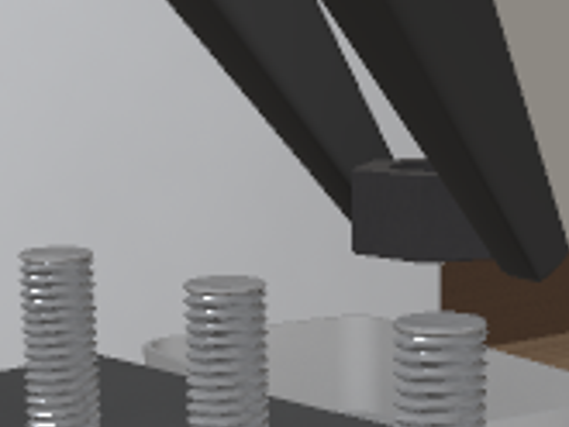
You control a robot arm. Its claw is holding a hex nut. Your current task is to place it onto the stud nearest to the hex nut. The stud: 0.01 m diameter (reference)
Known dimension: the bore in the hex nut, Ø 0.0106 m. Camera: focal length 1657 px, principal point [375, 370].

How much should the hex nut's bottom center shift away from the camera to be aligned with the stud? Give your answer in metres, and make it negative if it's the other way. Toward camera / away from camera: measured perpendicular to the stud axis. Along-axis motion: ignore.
0.0000

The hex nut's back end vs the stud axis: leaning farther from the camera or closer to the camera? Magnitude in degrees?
0 degrees
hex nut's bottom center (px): [440, 249]
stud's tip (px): [440, 320]
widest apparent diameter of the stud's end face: 93 px
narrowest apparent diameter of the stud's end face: 18 px
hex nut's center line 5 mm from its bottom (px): [440, 200]
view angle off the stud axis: 79 degrees
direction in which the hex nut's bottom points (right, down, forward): [0.01, 0.97, 0.22]
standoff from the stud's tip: 0.0073 m
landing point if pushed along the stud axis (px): [440, 320]
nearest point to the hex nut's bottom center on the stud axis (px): [440, 249]
